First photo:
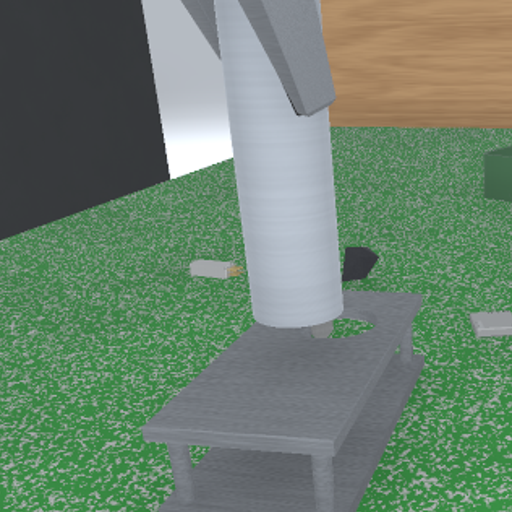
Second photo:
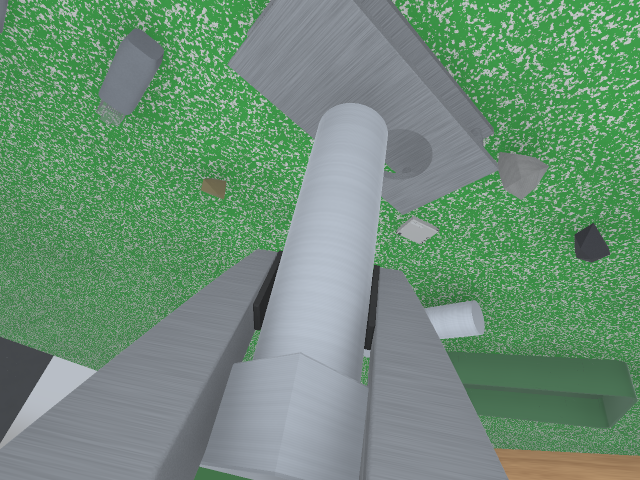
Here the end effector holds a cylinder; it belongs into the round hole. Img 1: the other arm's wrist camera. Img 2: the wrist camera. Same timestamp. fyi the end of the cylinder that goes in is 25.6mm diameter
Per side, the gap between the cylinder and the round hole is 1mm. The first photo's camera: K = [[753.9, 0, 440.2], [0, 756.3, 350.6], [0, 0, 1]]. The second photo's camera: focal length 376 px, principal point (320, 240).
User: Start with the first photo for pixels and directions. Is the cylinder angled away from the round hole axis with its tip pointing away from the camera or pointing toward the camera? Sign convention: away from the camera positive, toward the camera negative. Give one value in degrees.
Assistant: -1

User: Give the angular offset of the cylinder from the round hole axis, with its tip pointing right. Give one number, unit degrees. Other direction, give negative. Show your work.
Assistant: Tip at (298, 311)
50 mm back along its center line: (280, 131)
If it were straight, that would be at (280, 131)
The difference has a component of 0.3 px right
At about 3.89 px/mm, that's 0.3 / 3.89 = 0.1 mm
Its back end leans asin(0.1 / 50) = 0° that way
Answer: 0

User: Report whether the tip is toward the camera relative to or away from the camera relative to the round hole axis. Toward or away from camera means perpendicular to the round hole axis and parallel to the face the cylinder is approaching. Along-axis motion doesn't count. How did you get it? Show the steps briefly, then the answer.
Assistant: The first photo: tip at (298, 311), round hole at (336, 322)
The second photo: tip at (352, 133), round hole at (398, 156)
Let g be the gap along the axis, d the offset away from the first photo's camera, and s the offset to the right in the first photo
s ≈ -11.0 mm
In the first photo it looks 3.8 mm out along the axis: 0.93 g + 0.36 d + 0.01 s = 3.8
In the second photo it looks -17.4 mm across the axis (right is positive): 0.89 d - 0.46 s = -17.4
Solving: g = 14.0 mm, d = -25.2 mm
Answer: toward

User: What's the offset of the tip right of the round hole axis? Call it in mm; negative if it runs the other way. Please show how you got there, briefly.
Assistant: Tip at (298, 311), round hole at (336, 322)
Gap along the axis ≈ 13.9 mm
Pushed straight in, it lands at (303, 355)
Its miss has a component of 35.8 px left
Scale that way ≈ 3.25 px/mm
Offset = 35.8 / 3.25 = 11.0 mm
Answer: -11.0
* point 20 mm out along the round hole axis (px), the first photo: (331, 263)
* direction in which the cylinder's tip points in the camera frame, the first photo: [0.02, 0.92, 0.39]
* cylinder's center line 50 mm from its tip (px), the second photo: (331, 243)
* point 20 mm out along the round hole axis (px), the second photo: (395, 190)
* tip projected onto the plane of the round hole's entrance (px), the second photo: (357, 111)

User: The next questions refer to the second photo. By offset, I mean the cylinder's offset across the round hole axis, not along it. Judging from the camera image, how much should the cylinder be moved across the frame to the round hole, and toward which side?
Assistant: 19.2 mm toward the right
